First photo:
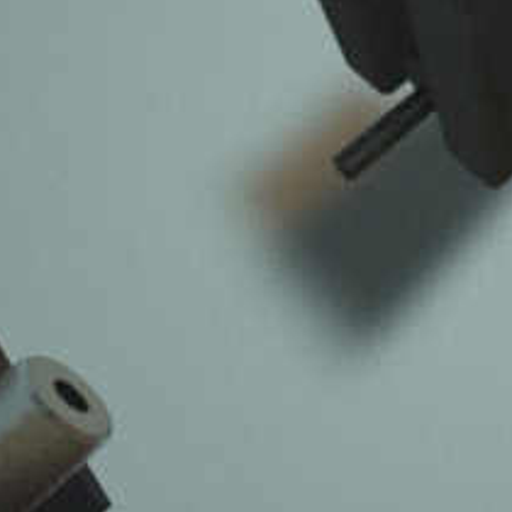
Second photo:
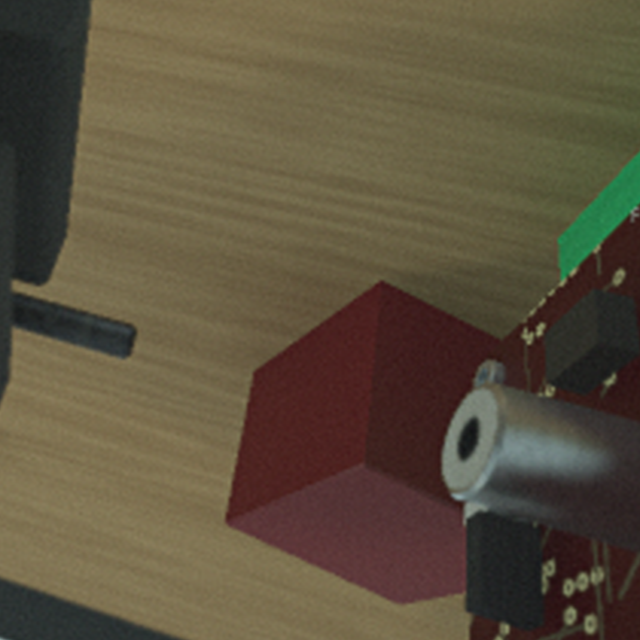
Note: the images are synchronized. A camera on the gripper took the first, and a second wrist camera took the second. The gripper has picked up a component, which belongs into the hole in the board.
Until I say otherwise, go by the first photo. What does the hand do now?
It's lined up and straight, so slide it straight in.
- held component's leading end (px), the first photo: (339,171)
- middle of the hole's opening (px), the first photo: (71,396)
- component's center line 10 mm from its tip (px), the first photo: (407,114)
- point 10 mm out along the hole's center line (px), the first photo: (171,312)
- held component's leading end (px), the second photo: (134,343)
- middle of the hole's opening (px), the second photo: (468,439)
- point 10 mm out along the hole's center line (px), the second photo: (353,406)
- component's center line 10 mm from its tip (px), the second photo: (34,315)
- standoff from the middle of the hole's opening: 30.4 mm
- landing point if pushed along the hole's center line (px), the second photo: (469,438)
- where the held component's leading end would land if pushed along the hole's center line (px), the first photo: (70,396)
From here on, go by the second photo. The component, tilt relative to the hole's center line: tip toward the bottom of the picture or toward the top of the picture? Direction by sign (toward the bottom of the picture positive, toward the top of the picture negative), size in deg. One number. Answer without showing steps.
0
